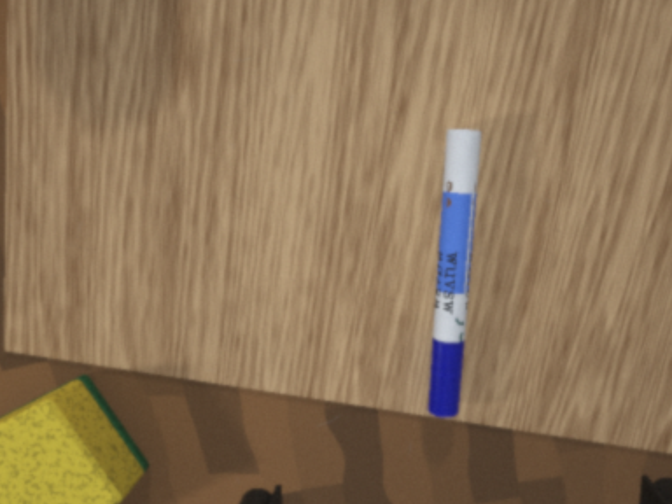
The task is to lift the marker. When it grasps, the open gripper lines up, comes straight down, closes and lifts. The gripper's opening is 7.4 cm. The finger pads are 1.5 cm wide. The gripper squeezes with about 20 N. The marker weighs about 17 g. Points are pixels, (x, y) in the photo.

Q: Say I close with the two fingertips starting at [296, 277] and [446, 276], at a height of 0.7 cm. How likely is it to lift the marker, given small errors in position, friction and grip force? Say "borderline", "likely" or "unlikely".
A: unlikely
